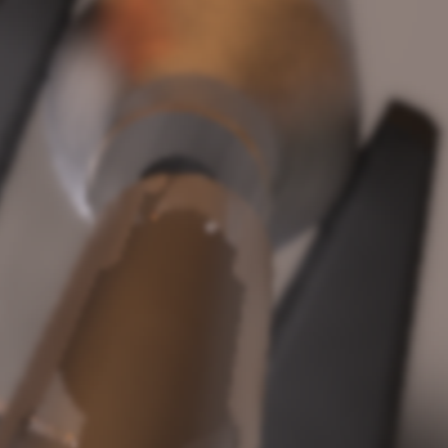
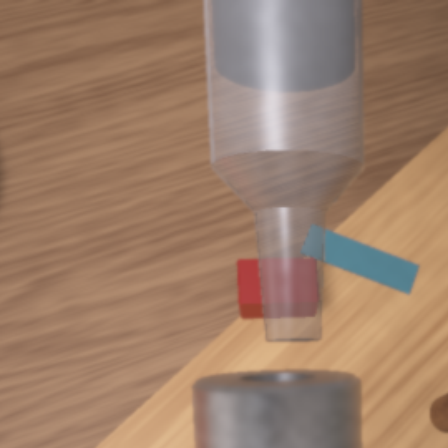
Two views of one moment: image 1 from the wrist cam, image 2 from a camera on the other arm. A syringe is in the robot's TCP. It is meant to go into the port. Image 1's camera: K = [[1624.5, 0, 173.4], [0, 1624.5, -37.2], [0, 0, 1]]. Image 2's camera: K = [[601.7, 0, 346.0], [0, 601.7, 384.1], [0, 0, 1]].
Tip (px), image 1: [195, 205]
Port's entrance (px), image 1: [177, 196]
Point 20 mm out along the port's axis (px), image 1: [145, 299]
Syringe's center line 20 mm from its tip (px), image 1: [164, 317]
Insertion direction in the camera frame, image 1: [0.09, -0.13, 0.99]
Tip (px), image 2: [293, 340]
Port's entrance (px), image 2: [277, 377]
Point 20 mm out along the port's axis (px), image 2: [268, 88]
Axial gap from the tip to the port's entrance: 2.6 mm
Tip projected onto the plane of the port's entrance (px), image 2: [294, 375]
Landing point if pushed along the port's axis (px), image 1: [198, 194]

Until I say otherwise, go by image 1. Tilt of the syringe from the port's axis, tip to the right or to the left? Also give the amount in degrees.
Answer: 0 deg

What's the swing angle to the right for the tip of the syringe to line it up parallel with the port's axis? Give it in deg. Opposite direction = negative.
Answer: 0

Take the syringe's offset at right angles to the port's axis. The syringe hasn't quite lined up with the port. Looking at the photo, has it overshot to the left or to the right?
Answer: It has overshot to the right.

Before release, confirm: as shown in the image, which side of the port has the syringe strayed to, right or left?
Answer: Right

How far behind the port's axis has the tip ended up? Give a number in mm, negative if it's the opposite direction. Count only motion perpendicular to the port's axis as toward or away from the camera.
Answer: -0.6

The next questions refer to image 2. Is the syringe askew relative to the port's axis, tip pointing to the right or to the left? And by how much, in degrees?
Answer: 0 deg

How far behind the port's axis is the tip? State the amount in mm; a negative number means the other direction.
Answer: 0.6
